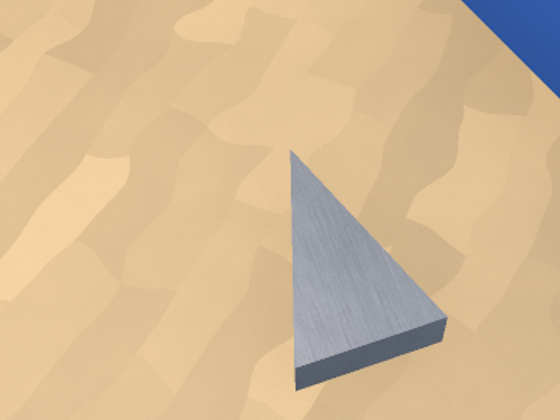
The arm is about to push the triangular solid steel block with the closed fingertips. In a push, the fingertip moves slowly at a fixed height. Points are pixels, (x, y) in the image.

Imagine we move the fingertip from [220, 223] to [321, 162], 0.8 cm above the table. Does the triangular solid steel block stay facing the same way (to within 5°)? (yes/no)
no
